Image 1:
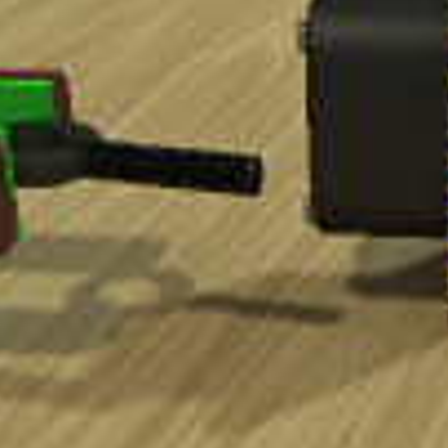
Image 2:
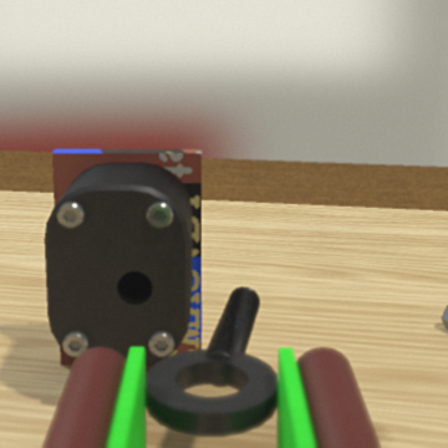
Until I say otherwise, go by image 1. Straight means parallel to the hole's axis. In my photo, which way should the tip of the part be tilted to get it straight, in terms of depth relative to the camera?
Away from the camera
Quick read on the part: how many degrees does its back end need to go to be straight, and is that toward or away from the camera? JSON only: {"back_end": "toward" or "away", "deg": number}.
{"back_end": "toward", "deg": 10}
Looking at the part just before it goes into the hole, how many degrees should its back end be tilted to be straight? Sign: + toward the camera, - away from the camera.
+10°
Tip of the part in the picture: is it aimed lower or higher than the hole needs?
lower
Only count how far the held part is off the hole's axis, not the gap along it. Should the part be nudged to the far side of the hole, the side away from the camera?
Yes
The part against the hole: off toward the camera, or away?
toward the camera
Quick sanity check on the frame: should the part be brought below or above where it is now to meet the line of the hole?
Above
